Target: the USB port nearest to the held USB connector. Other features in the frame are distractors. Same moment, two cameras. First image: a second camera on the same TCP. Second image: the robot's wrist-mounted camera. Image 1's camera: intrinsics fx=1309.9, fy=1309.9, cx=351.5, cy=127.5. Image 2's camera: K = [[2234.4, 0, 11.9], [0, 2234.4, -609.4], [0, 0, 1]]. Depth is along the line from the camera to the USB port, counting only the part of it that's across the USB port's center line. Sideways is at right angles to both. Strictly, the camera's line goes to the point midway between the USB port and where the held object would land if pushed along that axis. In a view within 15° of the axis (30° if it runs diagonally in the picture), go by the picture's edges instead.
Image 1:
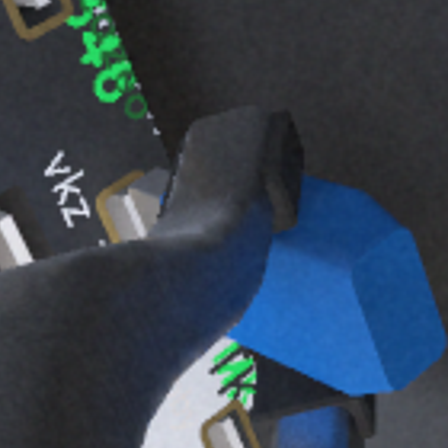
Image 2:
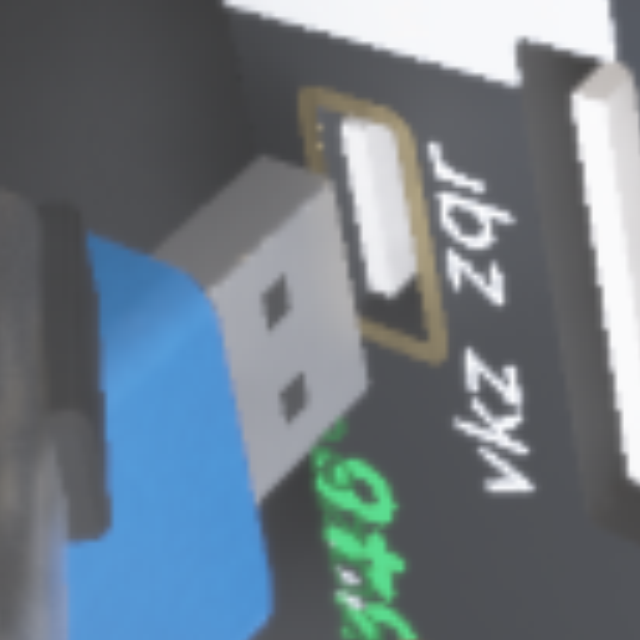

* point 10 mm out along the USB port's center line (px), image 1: (187, 253)
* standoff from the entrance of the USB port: 2.7 mm
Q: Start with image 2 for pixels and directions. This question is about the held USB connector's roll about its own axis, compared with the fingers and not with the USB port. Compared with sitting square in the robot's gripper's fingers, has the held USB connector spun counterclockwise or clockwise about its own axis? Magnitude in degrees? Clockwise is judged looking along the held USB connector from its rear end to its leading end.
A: 0°
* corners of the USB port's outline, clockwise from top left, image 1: (103, 200), (137, 179), (174, 267), (143, 289)
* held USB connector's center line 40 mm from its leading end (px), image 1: (396, 308)
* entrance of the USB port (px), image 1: (140, 234)
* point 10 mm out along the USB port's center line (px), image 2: (252, 341)
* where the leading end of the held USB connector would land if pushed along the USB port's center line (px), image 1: (147, 216)
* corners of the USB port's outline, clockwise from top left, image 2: (314, 104), (393, 128), (430, 344), (352, 314)
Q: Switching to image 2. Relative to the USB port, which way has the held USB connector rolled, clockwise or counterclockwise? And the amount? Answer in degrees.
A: 0°
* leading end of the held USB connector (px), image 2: (316, 268)
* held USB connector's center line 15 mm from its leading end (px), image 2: (124, 455)
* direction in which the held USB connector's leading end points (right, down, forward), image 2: [0.67, -0.30, 0.68]
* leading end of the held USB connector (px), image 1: (160, 220)
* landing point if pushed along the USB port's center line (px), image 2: (347, 238)
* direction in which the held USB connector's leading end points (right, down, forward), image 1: [-0.64, -0.15, 0.75]
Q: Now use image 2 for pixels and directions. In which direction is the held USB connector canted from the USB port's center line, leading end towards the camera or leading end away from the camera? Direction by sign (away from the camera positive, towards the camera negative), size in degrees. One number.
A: 0
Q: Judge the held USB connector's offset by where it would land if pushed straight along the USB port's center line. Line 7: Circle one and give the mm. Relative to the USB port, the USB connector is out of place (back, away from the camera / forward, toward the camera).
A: Back, away from the camera, 2.3 mm
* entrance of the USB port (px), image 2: (372, 224)
